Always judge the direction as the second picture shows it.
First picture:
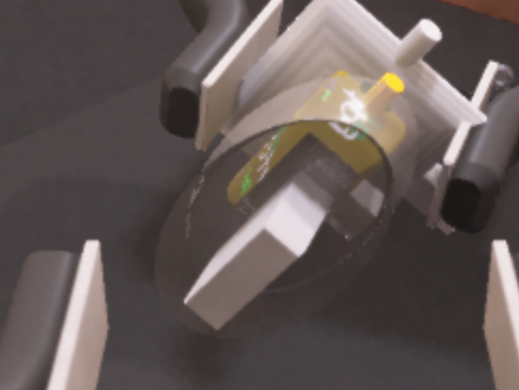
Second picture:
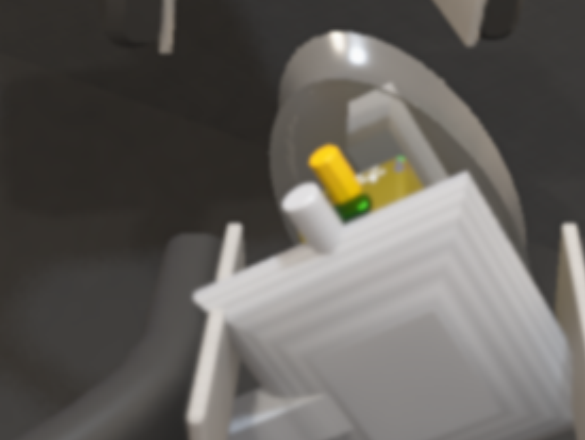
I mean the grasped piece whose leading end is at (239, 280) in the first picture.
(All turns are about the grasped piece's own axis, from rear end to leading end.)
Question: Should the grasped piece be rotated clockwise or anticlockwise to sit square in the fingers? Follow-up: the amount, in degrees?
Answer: 28.1° clockwise
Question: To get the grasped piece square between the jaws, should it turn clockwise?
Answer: yes
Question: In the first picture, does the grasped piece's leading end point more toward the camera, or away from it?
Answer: toward
